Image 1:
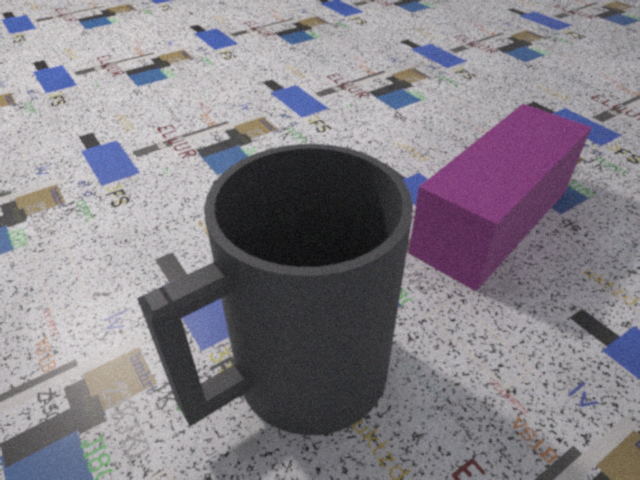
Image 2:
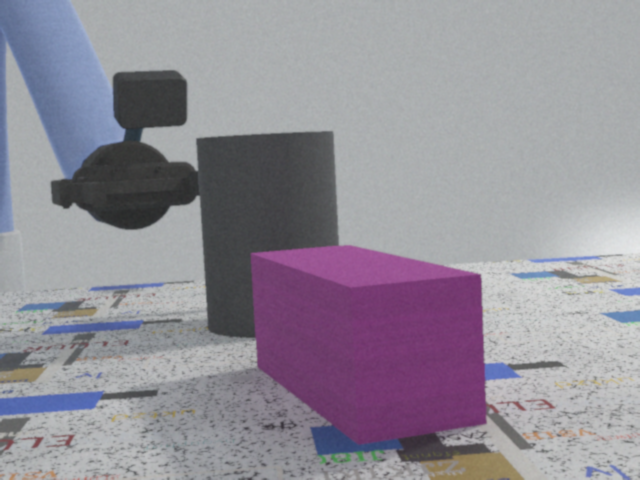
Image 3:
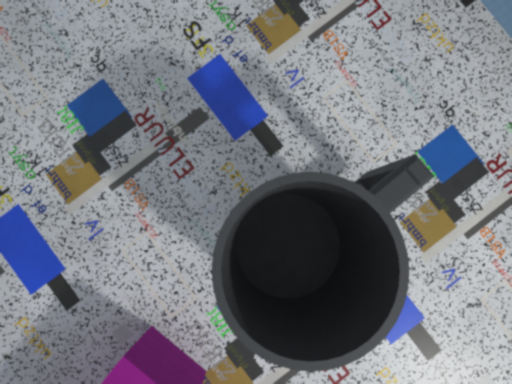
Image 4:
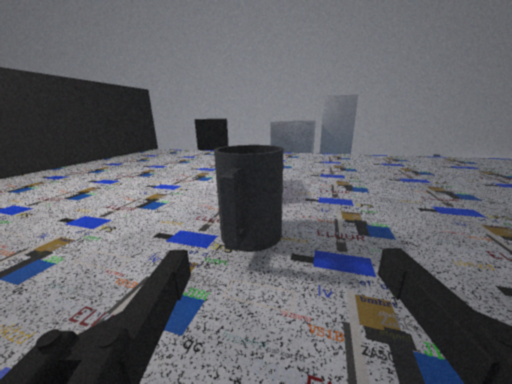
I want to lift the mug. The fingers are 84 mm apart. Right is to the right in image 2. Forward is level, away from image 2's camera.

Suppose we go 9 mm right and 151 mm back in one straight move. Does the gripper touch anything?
Yes
